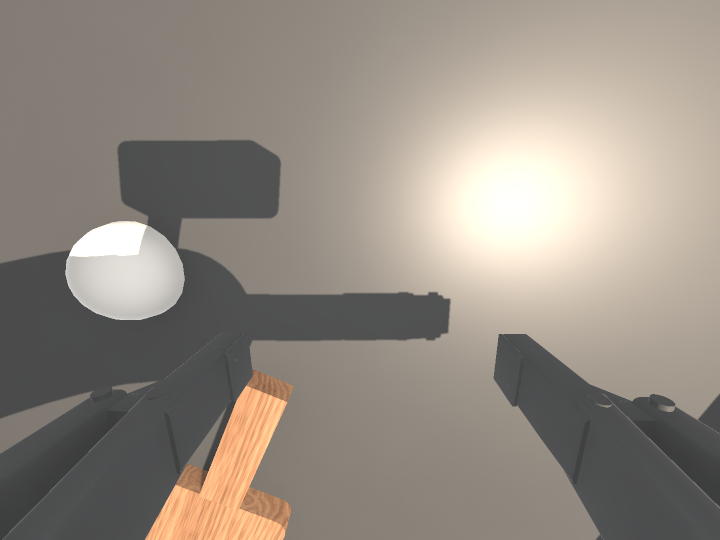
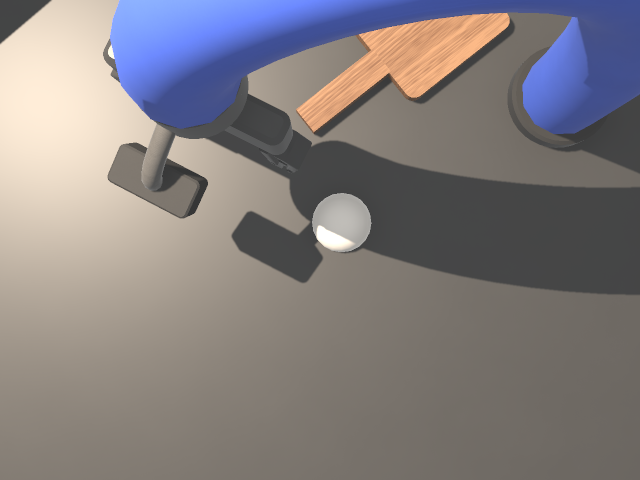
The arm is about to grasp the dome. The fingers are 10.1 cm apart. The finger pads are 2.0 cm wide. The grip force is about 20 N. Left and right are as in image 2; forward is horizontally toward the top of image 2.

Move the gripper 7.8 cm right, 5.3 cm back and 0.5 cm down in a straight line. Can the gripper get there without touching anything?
Yes.
